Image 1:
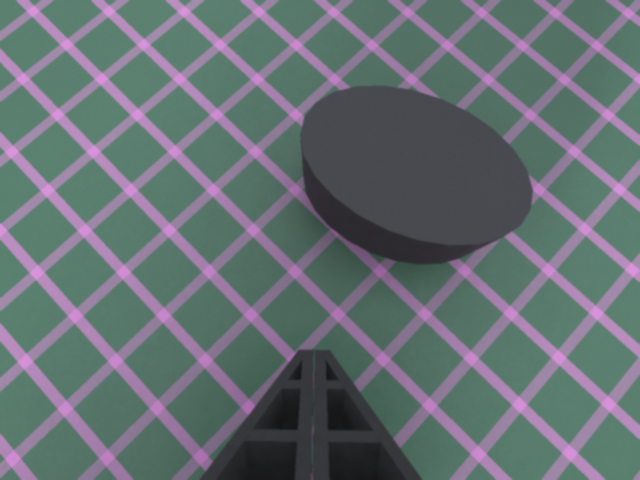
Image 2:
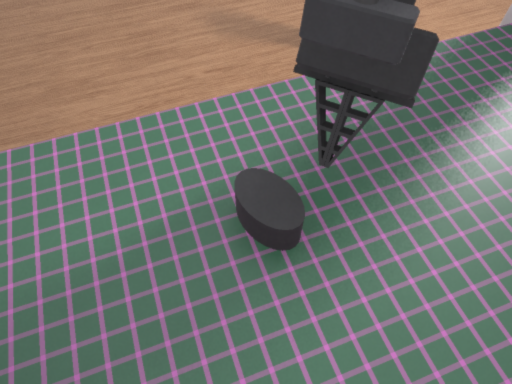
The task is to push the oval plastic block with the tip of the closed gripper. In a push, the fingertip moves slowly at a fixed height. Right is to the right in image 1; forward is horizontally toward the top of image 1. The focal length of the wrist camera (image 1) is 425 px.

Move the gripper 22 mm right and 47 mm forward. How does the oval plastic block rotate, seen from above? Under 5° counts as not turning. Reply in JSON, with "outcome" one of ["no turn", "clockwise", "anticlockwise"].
{"outcome": "no turn"}
